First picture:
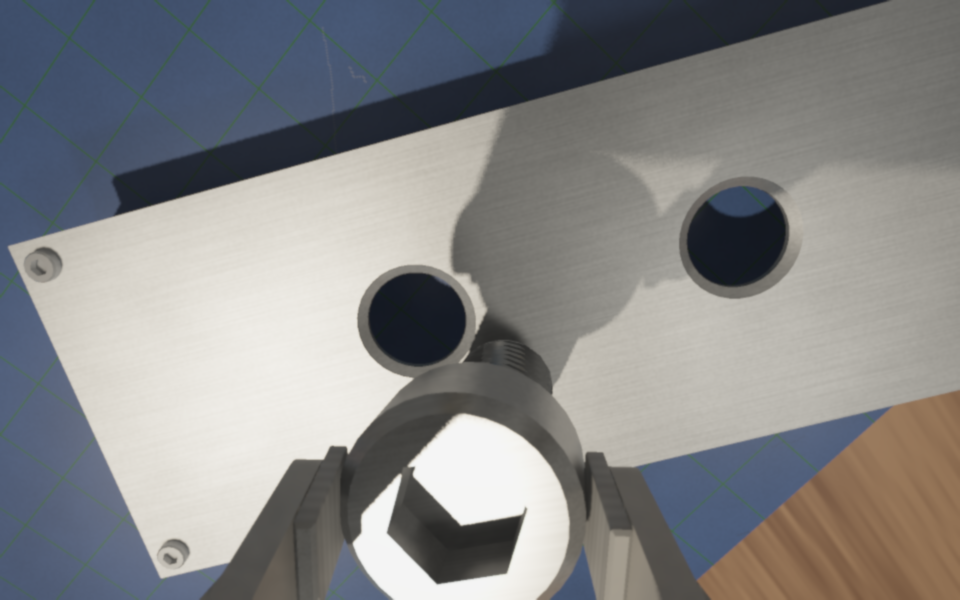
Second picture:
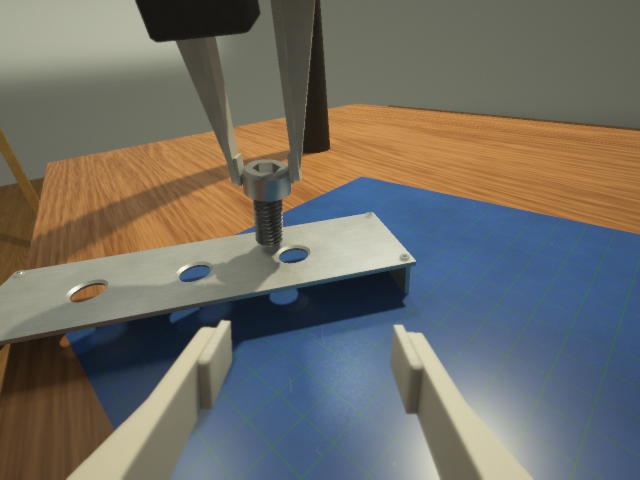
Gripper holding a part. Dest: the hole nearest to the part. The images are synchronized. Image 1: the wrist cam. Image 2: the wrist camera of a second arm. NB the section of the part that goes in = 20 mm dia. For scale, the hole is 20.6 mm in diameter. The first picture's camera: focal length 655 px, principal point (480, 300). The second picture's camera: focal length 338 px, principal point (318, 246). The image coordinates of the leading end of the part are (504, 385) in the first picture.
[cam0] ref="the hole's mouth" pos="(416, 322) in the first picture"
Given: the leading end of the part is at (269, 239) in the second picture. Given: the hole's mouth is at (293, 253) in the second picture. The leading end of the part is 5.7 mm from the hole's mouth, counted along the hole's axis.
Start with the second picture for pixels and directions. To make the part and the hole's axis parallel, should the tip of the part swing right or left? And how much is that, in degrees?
7° right
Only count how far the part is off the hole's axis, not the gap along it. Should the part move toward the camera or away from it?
toward
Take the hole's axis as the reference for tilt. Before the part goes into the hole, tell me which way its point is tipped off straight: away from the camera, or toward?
Away
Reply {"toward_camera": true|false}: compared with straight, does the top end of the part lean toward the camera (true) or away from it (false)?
{"toward_camera": true}
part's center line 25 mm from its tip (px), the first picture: (488, 430)
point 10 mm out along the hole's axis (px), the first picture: (411, 338)
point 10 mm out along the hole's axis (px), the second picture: (291, 241)
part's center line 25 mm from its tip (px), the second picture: (268, 209)
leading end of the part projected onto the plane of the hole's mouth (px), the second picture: (270, 246)
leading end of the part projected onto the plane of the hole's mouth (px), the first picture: (503, 375)
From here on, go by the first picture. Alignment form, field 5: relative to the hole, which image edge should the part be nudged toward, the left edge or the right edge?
Left edge
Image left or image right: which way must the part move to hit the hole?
Image left
